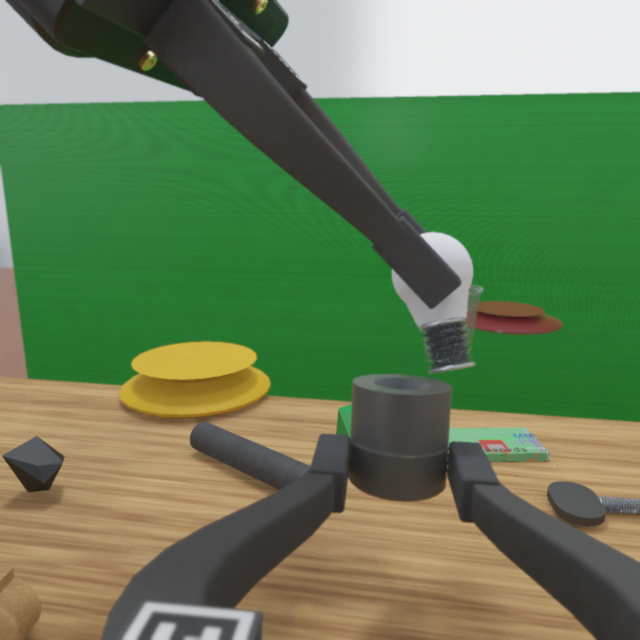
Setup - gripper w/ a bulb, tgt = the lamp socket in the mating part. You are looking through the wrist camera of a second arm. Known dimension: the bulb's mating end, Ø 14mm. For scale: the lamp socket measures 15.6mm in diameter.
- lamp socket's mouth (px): [401, 383]
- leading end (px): [451, 369]
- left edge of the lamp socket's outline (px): [373, 381]
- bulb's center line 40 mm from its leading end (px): [424, 237]
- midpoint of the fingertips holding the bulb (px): [442, 282]
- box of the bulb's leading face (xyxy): [428, 365, 475, 374]
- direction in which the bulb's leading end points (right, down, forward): [0.17, 0.97, -0.15]
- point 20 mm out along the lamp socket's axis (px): [405, 310]
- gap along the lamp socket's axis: 3 mm
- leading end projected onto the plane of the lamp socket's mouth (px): [451, 379]
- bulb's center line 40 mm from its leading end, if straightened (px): [460, 229]
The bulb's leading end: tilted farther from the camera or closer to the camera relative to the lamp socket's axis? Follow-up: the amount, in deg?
closer, 11°
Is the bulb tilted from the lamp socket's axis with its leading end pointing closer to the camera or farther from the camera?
closer
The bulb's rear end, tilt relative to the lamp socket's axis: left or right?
left
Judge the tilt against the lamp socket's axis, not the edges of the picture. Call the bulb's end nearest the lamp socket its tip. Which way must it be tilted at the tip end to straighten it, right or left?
left
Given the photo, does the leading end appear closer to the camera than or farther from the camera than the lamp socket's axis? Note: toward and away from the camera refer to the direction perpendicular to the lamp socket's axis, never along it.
farther
